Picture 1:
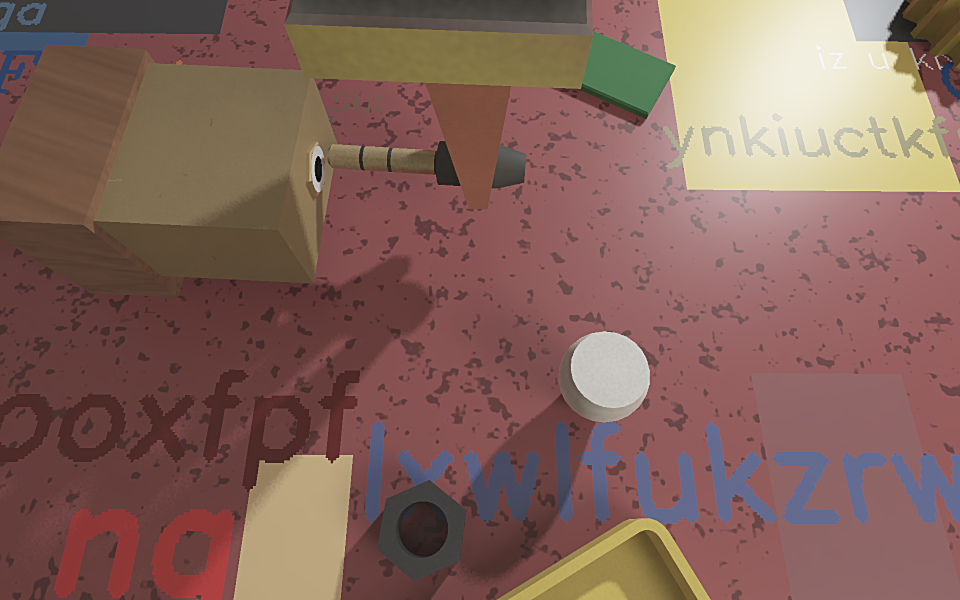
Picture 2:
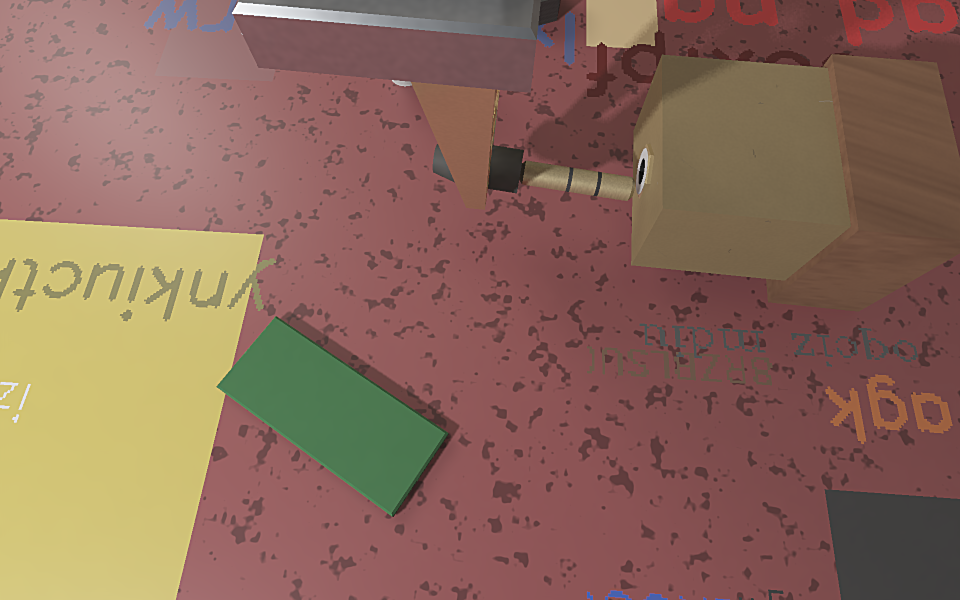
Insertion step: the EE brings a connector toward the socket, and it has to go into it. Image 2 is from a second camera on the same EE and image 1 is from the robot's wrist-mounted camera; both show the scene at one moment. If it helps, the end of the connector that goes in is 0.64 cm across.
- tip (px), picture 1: (329, 156)
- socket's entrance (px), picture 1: (318, 169)
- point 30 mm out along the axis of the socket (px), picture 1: (431, 174)
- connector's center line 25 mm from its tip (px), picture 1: (420, 161)
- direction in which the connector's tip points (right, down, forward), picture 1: [-0.99, -0.08, 0.07]
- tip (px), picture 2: (632, 189)
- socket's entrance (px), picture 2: (641, 171)
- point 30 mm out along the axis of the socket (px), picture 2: (528, 161)
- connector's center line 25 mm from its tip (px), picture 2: (539, 174)
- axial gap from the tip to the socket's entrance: 2.0 mm
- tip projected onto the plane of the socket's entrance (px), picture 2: (640, 190)
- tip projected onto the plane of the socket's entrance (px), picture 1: (322, 155)

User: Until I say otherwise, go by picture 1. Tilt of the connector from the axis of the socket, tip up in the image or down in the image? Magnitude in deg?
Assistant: 1 deg up

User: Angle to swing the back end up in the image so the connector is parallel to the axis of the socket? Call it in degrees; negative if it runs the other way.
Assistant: 1

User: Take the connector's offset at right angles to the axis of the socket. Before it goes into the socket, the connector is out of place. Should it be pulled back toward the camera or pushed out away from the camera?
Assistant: Pulled back

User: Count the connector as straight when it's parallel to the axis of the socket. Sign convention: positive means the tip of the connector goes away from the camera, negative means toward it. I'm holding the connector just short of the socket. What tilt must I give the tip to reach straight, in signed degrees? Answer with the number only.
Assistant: -3

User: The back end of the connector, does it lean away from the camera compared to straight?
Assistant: No

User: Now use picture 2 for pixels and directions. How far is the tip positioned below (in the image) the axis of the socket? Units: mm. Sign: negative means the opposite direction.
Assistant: 4.9

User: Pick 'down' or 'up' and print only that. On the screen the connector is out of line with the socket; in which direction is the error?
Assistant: down
